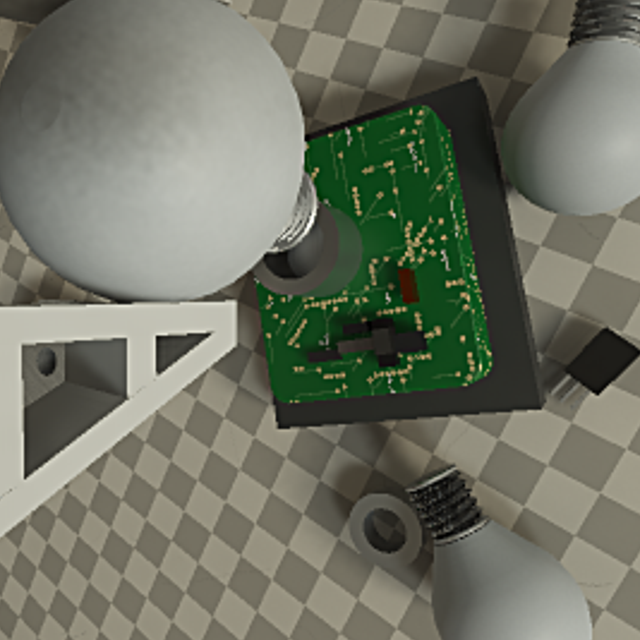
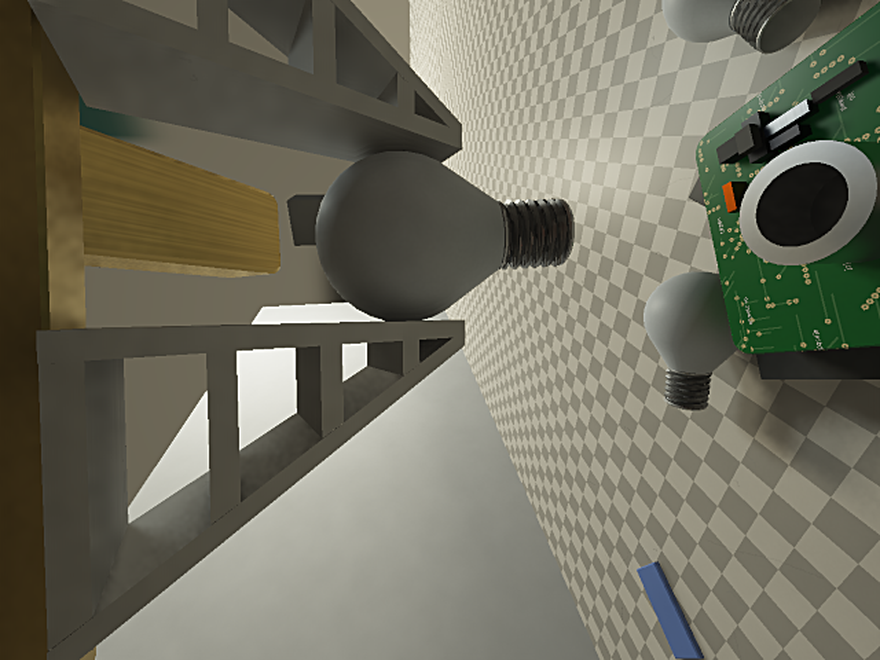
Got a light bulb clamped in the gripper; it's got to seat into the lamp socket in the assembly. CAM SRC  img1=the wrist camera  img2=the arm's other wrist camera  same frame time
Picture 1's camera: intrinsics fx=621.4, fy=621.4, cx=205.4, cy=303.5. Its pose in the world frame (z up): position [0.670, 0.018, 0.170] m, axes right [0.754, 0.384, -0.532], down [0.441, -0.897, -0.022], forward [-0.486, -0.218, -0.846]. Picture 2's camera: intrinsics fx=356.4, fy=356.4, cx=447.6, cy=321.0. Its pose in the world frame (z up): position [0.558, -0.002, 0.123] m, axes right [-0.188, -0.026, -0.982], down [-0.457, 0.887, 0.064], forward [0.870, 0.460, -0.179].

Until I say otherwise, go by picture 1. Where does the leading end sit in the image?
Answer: (275, 208)
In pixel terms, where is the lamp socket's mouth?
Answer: (291, 245)
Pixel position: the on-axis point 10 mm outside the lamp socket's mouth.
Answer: (270, 240)
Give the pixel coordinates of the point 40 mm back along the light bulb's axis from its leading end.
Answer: (103, 132)
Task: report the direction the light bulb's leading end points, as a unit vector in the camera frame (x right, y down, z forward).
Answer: [0.50, 0.04, 0.87]
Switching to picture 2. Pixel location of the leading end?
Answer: (559, 232)
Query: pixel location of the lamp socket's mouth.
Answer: (797, 206)
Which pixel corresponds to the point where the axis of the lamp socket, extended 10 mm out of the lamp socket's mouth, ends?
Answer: (752, 206)
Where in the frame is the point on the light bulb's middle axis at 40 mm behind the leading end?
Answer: (362, 243)
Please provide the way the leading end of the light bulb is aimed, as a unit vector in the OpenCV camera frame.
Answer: [0.99, -0.08, 0.14]
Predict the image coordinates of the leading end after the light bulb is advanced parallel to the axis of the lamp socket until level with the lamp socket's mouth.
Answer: (720, 229)
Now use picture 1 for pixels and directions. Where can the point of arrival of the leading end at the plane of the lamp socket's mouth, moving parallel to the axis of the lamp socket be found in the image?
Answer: (360, 237)
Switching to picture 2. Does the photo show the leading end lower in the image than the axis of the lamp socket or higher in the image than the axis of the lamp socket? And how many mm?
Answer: Lower, 4.4 mm
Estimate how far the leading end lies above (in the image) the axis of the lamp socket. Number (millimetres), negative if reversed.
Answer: -4.4
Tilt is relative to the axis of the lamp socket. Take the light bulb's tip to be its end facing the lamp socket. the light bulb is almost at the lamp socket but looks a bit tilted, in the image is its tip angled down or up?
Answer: its tip is angled up.
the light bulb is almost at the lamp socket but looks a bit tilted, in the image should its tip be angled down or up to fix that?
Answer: its tip should be angled down.
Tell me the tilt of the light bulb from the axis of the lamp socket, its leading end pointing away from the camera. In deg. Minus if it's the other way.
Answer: -2.0
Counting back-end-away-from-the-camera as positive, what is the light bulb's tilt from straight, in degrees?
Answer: 2.0 degrees
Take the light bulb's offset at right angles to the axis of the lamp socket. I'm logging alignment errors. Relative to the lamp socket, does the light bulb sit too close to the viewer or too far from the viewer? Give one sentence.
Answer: It sits too far from the viewer.
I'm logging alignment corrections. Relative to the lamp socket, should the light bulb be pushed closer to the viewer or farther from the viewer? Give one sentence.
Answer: It should be pushed closer to the viewer.
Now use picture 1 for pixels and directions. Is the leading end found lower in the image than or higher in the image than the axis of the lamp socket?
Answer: Higher
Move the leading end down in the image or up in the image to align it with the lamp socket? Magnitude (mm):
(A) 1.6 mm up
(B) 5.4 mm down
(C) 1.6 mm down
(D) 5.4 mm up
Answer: B
